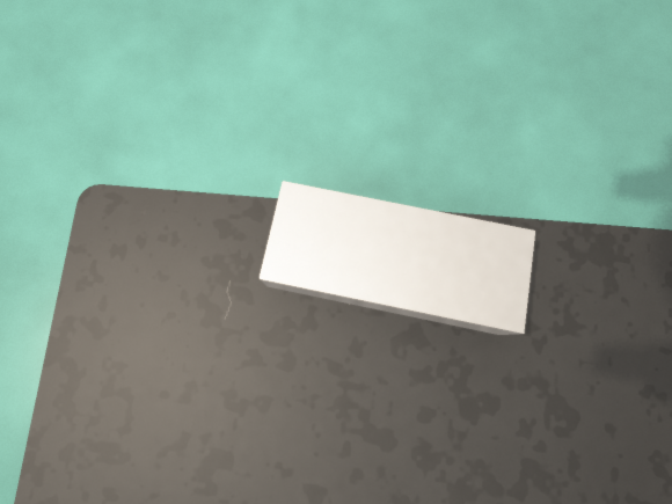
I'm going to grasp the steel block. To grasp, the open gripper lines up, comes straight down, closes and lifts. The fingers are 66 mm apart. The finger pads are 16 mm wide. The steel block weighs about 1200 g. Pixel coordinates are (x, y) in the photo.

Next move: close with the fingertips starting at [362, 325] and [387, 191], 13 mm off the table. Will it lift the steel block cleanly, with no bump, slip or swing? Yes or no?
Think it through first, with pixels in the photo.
Way in: clear.
The fingers overlap it by 15 mm from their tips.
Width at the pads: 45 mm
Once gripped, the pads press on it head-on.
Weight: about 1200 g
Center of mass: [393, 260], 9 mm horizontally from the middle of where it's gripped
The pads can hold that.
Answer: Yes
